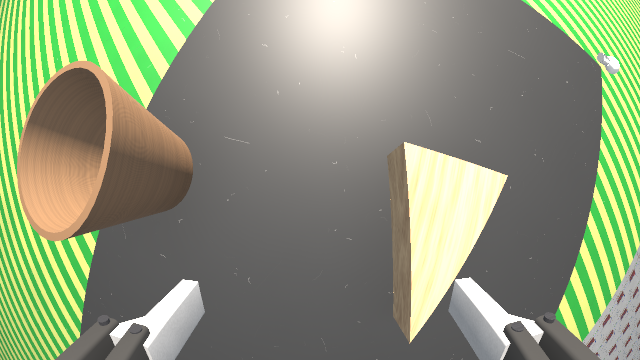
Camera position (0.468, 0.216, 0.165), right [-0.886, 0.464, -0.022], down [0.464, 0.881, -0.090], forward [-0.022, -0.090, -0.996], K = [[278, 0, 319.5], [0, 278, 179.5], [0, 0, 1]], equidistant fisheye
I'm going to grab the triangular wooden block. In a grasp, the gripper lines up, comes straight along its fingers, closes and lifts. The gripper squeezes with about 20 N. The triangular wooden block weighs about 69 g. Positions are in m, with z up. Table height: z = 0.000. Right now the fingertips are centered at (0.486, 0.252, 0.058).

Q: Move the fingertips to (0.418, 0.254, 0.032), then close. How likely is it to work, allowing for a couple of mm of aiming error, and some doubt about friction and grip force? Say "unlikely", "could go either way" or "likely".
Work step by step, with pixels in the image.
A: Open fingertips: (344, 227) and (525, 217)
Their height above the table: 0.032 m
Way in: clear.
The fingers overlap it by 0.008 m from their tips.
Width at the pads: 0.047 m
Once gripped, the pads press on it about 20° from head-on.
Weight: about 69 g
Center of mass: (433, 220)
The pads can hold that.
Answer: likely
